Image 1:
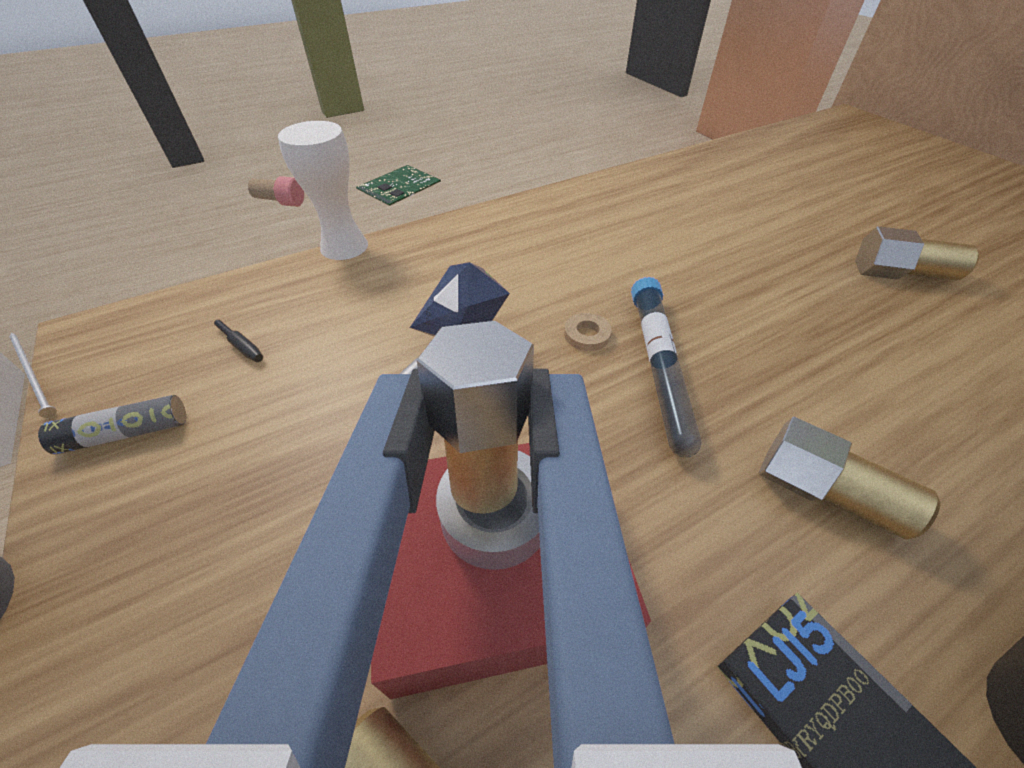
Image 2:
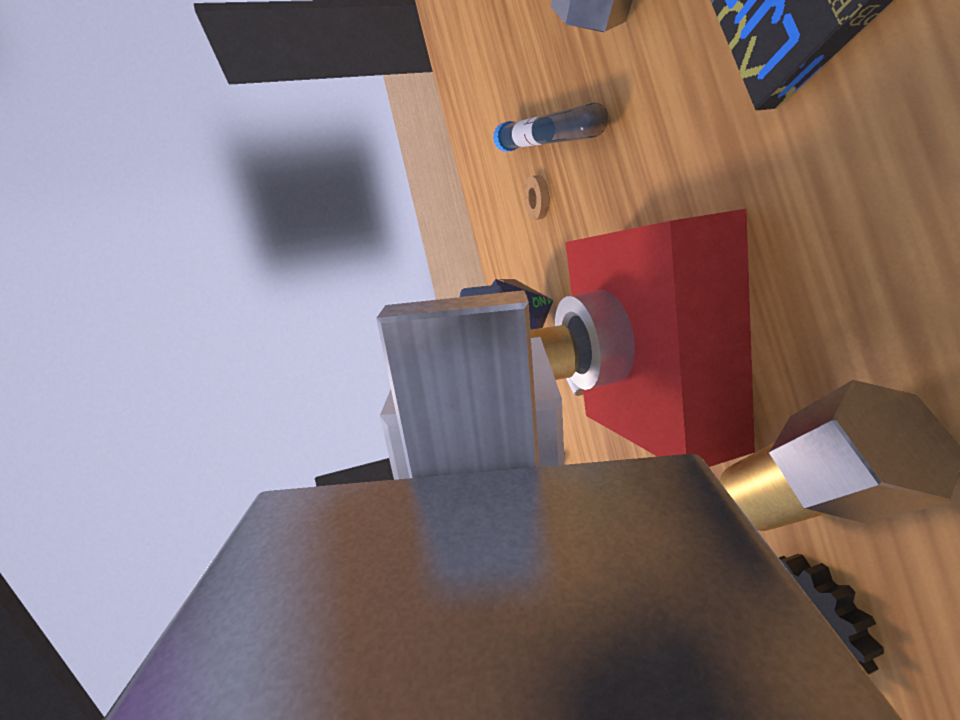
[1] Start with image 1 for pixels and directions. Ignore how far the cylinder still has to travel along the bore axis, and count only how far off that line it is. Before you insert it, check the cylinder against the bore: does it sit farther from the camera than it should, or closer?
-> Farther

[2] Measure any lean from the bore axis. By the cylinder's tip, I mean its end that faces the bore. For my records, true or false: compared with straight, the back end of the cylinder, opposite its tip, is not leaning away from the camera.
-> False

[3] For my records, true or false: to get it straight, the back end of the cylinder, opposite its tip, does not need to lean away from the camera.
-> True

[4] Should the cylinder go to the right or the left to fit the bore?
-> It should go to the right.
